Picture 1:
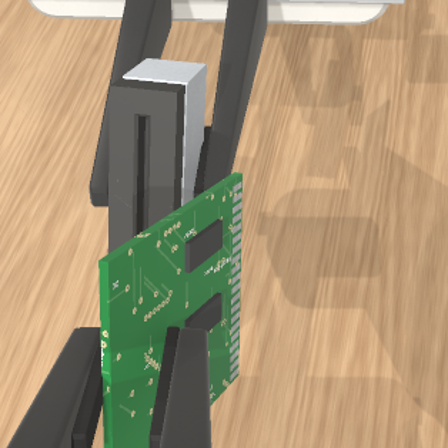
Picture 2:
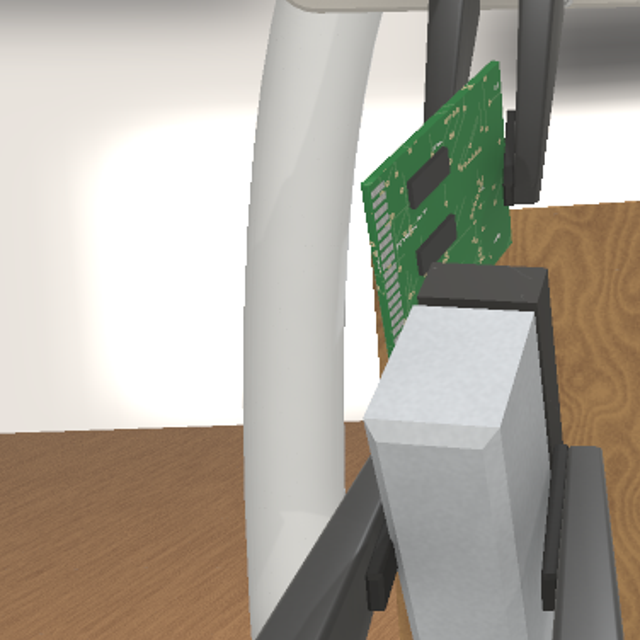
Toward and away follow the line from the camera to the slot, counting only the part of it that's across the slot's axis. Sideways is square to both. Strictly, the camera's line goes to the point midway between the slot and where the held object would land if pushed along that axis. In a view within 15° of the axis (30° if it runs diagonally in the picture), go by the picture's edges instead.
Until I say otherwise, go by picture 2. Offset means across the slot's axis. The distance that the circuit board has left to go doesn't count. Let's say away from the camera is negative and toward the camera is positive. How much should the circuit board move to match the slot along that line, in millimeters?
+10 mm

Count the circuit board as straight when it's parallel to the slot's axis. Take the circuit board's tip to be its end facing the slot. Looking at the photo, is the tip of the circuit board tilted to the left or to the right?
To the left.

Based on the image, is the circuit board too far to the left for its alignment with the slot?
Yes

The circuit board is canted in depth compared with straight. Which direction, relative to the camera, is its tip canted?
Away from the camera

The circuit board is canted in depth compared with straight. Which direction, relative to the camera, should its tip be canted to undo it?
Toward the camera

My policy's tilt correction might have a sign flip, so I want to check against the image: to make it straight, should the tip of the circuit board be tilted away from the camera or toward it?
The tip should be tilted toward the camera.
